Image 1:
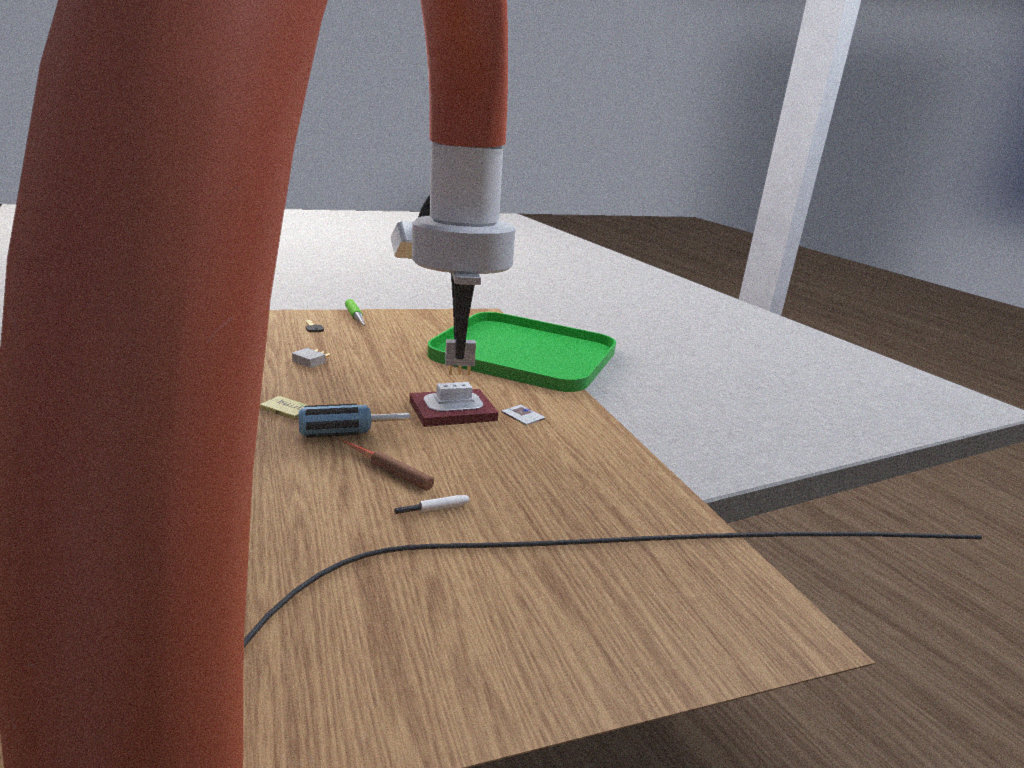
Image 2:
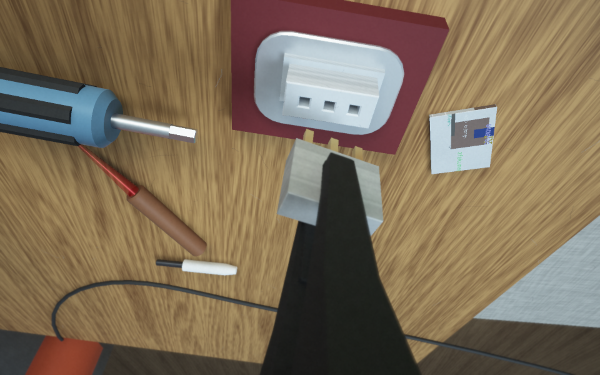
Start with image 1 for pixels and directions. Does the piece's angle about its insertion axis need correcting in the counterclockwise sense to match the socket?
Yes.
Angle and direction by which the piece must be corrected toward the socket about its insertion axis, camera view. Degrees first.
12° counterclockwise
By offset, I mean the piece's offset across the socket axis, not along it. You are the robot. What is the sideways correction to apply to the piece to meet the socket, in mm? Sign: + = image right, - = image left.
-4 mm
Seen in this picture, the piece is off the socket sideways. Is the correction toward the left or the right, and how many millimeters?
Toward the left, 4 mm
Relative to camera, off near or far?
Near
